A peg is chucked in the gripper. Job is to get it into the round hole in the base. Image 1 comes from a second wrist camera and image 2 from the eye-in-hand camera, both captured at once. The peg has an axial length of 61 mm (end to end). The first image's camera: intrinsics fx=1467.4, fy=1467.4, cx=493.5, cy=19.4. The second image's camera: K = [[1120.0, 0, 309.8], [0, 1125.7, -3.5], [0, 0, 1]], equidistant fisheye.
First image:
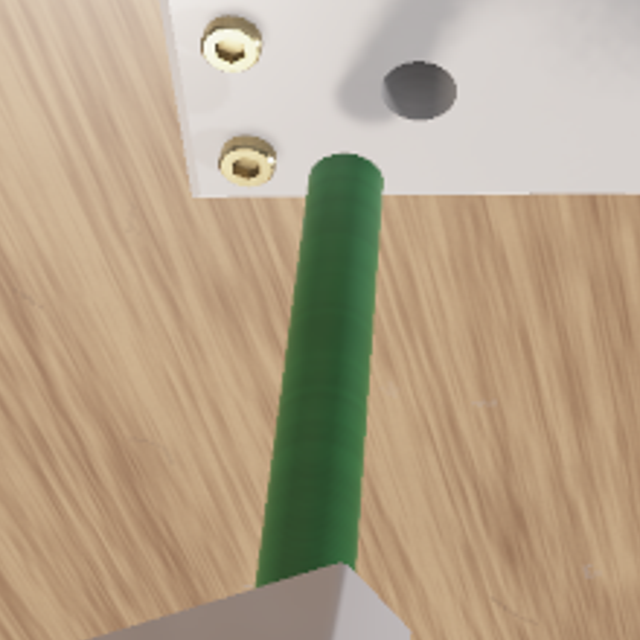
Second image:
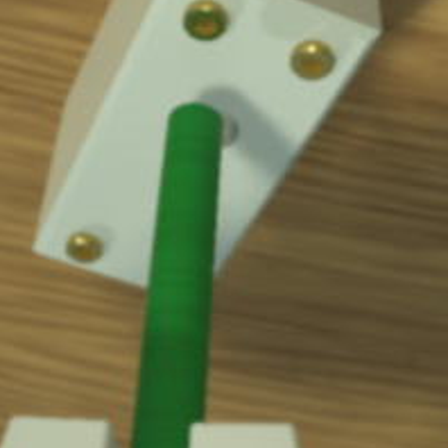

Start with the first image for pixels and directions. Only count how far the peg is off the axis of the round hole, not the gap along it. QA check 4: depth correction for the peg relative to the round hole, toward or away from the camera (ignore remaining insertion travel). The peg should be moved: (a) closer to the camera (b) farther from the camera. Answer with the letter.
a
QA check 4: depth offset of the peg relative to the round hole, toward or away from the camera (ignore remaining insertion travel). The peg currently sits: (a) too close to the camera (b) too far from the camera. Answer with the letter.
b
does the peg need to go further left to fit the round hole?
no
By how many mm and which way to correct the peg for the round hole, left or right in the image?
5 mm right
